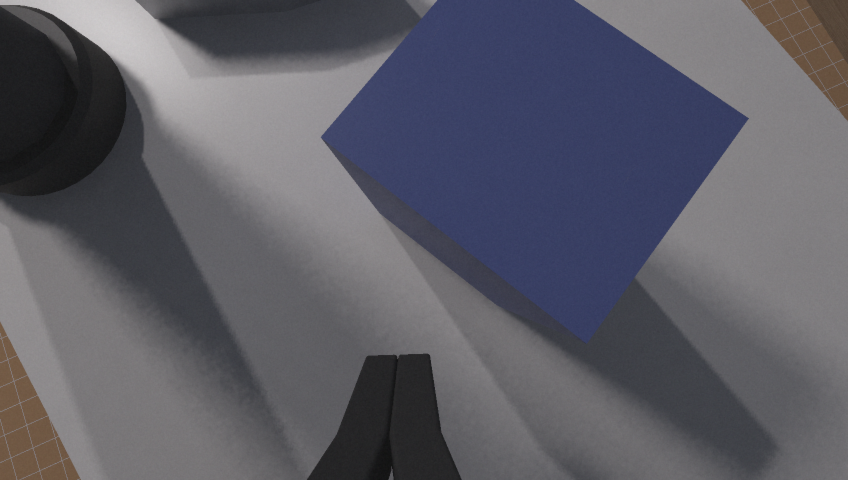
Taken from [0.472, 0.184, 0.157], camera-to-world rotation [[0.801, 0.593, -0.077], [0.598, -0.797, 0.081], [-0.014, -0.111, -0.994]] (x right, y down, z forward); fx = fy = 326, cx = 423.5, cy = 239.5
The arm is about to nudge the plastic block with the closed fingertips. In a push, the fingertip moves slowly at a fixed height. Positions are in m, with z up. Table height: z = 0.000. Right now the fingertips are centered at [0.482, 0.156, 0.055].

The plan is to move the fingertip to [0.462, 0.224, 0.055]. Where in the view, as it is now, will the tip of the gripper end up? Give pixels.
[477, 160]

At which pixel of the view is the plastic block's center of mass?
[493, 183]

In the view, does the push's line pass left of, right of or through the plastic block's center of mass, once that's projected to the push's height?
Left of it

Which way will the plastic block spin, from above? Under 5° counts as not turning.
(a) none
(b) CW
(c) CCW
b
